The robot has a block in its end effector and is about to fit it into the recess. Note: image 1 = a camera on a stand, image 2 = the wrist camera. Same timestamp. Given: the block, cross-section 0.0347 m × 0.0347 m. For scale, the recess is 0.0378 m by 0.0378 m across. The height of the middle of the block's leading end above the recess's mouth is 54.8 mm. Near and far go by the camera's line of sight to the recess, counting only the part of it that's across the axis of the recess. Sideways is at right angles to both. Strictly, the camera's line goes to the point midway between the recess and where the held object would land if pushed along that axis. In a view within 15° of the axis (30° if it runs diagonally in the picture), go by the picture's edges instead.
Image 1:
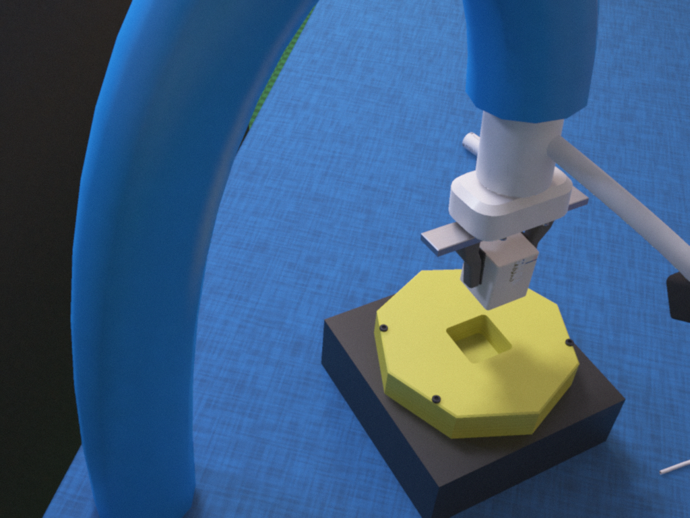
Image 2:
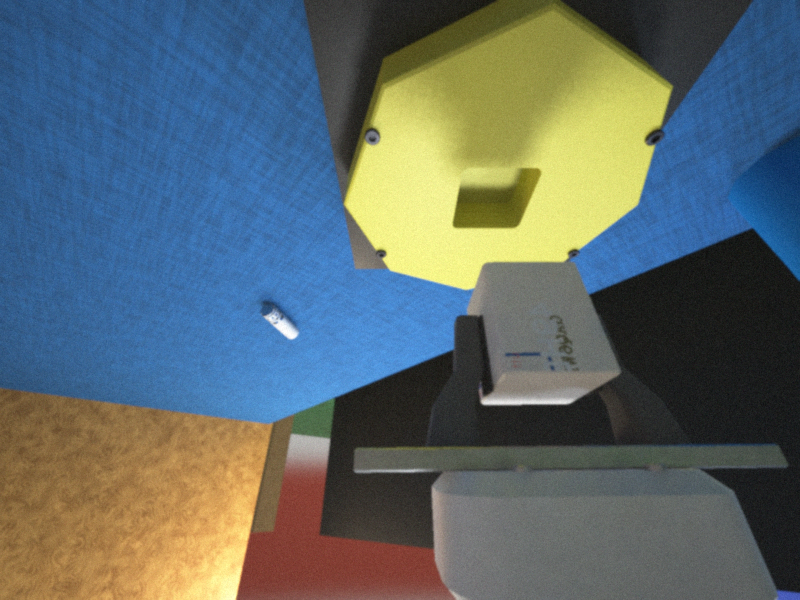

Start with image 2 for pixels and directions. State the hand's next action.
It's lined up and straight, so guide it straight in.
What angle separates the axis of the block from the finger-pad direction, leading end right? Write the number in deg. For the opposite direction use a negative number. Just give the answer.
0
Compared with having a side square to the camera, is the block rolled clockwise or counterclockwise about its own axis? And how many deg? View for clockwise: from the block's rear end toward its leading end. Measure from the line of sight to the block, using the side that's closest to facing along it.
clockwise, 25 deg
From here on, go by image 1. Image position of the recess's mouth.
(478, 338)
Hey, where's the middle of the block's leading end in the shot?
(492, 287)
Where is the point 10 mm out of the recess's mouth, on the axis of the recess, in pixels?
(481, 329)
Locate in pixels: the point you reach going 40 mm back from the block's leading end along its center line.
(503, 246)
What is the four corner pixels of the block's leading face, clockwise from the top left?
(459, 279), (498, 265), (525, 295), (486, 311)
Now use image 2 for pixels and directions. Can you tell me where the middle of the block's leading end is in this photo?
(515, 288)
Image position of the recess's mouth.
(493, 201)
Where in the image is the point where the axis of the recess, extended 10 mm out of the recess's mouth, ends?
(496, 214)
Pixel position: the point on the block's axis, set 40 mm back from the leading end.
(540, 383)
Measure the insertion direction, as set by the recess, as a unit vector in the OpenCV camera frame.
[-0.01, -0.83, 0.55]
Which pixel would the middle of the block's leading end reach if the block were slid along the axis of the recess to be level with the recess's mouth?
(492, 201)
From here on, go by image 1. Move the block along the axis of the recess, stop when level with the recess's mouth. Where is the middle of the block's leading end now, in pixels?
(479, 338)
